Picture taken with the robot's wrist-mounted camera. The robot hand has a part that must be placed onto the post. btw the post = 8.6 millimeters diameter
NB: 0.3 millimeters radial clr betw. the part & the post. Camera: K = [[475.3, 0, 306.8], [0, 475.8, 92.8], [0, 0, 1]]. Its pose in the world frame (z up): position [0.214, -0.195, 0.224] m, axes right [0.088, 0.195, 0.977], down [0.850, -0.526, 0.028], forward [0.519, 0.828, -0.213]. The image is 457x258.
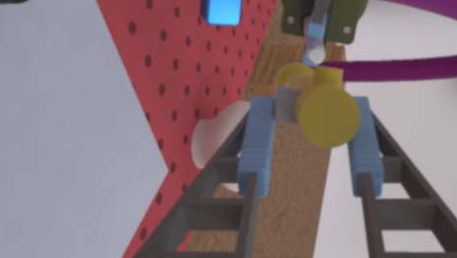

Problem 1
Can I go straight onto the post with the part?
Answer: Not yet. Swing the part's back end 6 degrees left and 16 degrees away from the camera, pivoting on its leading end. Move the part 10 mm right and 1 mm towards the camera. Then guide it straight on.

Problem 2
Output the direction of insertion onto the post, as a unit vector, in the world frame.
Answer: [0.15, 0.96, -0.24]

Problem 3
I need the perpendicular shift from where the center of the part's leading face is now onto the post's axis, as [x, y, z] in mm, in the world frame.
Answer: [-1.0, 2.6, 9.9]

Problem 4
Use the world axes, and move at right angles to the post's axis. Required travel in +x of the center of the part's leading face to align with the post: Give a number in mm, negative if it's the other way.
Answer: -1

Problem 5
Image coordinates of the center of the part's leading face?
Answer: (295, 82)

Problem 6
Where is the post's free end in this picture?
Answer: (316, 55)

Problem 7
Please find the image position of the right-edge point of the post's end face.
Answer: (323, 55)

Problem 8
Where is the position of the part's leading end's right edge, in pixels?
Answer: (315, 80)

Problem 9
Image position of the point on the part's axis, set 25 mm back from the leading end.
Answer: (301, 89)

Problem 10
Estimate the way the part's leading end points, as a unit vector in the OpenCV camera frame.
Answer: [-0.11, -0.11, 0.99]

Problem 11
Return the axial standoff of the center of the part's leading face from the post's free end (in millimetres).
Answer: 29

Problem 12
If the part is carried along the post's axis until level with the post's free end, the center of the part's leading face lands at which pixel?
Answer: (294, 60)

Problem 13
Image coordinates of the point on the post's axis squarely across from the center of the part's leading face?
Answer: (319, 78)

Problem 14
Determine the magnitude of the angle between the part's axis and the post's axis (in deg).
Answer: 17
